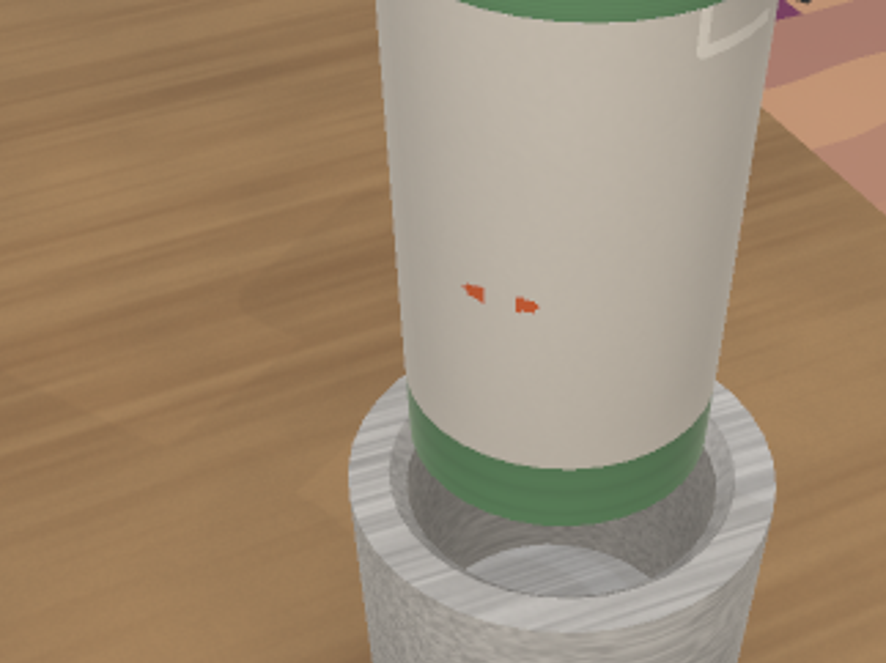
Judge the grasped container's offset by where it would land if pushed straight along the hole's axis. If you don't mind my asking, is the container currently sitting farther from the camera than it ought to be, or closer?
closer
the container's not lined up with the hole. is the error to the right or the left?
to the left
